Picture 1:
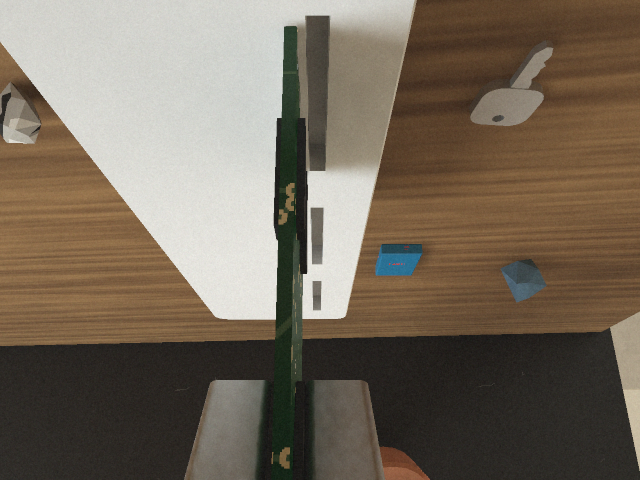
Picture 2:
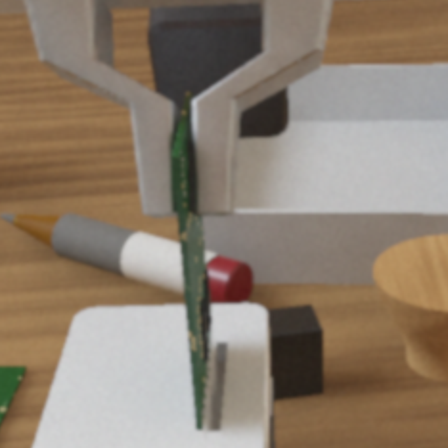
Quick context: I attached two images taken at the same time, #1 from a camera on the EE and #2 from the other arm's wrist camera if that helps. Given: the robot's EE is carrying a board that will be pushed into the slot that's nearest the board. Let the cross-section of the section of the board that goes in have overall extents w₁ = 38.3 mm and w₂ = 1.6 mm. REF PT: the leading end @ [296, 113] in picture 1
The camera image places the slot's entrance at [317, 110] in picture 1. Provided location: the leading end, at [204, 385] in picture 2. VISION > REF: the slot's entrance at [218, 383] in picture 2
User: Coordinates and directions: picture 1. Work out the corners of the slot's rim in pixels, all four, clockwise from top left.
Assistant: [305, 15], [330, 15], [325, 170], [309, 170]
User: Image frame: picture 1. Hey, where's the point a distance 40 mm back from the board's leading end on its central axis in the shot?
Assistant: [291, 376]
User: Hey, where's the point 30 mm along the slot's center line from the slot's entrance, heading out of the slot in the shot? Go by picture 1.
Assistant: [318, 298]
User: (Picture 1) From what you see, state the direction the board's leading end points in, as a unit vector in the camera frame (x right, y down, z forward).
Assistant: [0.00, -0.93, 0.37]
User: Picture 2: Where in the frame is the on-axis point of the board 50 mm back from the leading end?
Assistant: [189, 195]
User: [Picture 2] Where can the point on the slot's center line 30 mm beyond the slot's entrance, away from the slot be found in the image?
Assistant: [210, 274]
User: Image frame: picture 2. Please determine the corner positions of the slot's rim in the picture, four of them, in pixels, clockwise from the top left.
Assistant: [216, 341], [228, 341], [220, 431], [207, 431]
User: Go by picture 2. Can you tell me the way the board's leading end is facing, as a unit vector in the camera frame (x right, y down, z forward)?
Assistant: [0.05, 0.83, 0.55]
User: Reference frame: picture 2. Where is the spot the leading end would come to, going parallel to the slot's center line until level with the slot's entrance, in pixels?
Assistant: [204, 385]
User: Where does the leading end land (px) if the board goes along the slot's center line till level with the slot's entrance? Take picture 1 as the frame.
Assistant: [296, 112]
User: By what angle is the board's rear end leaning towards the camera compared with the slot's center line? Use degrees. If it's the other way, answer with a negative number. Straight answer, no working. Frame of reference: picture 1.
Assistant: 0.0
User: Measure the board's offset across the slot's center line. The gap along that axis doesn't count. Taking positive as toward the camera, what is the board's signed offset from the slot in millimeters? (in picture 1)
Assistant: -0.8 mm
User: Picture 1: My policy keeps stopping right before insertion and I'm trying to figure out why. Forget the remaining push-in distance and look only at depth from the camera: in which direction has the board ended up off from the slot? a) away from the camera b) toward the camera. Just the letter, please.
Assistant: a
